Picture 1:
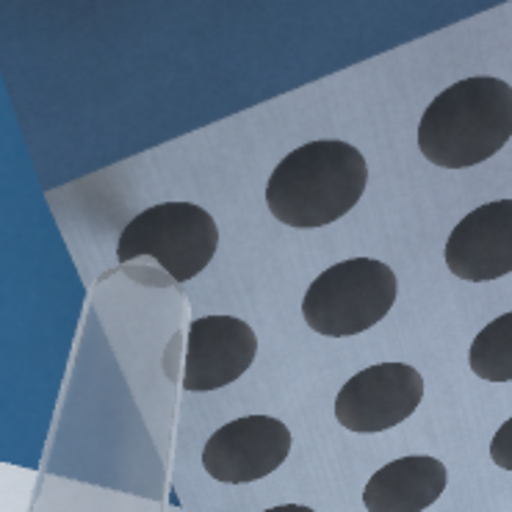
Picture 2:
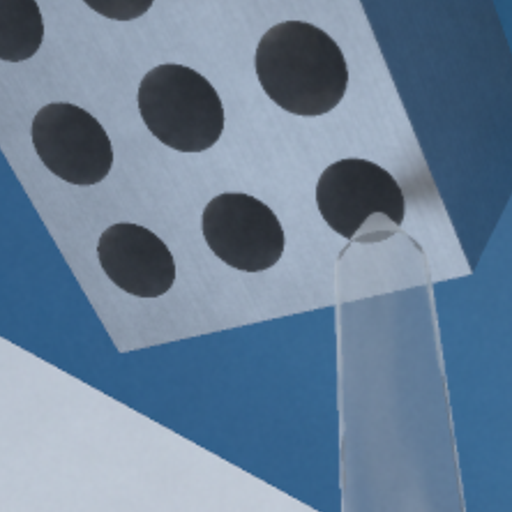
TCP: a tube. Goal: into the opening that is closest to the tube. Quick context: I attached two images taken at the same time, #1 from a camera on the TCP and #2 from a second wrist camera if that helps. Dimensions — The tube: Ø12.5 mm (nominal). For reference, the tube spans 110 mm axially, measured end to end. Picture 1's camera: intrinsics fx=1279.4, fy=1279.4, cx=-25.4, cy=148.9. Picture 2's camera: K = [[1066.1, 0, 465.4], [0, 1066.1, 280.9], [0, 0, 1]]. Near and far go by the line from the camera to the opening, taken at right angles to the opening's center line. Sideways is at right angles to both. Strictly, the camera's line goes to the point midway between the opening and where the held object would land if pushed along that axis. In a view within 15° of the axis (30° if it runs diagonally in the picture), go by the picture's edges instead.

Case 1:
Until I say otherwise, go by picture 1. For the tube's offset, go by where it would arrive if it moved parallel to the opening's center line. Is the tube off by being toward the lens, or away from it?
Toward the lens, 2.1 mm.
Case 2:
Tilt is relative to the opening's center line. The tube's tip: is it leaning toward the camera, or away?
away
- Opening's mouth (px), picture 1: x=167, y=245
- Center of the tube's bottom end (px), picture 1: x=145, y=265
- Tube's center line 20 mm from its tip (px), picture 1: x=129, y=350
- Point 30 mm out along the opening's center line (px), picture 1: x=243, y=402
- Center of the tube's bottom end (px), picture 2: x=377, y=221
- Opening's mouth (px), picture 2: x=359, y=201
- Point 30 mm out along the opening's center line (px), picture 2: x=278, y=307
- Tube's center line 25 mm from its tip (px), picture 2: x=388, y=337
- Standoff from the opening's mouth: 4.5 mm
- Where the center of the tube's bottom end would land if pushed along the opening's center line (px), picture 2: x=387, y=207
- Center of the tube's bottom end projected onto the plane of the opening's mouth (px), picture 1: x=136, y=244
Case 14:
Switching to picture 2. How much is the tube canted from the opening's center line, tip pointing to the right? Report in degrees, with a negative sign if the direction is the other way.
-21
